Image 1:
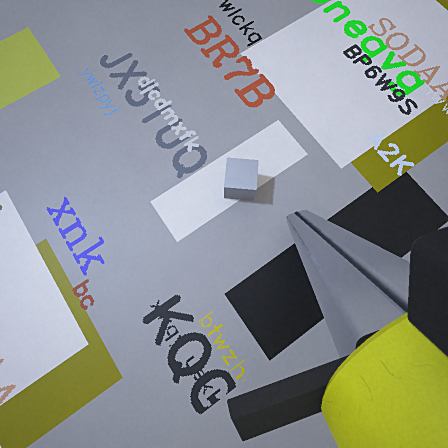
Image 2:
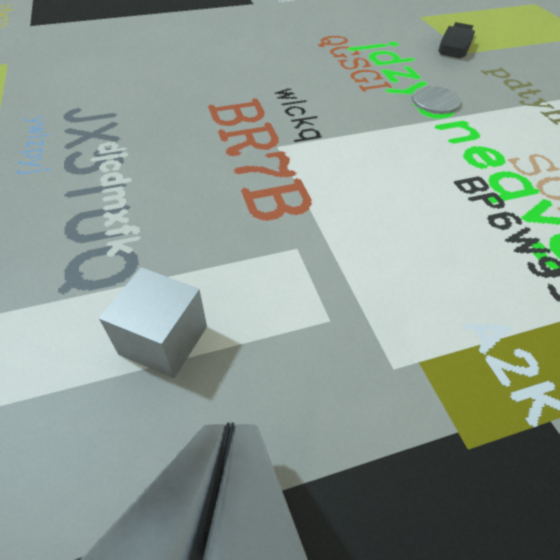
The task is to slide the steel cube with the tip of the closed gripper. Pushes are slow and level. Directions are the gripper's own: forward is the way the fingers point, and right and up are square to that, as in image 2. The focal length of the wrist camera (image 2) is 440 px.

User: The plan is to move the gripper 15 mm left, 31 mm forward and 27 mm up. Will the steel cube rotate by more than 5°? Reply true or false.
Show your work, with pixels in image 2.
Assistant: The push goes from (230, 432) to (188, 297).
In image 2, it goes mostly up.
The center of mass is at (157, 322). Projected to the push's height, it's at (155, 316).
The push's line passes right of the center of mass.
Pushing up, right of the center of mass, turns it counterclockwise.
Answer: true
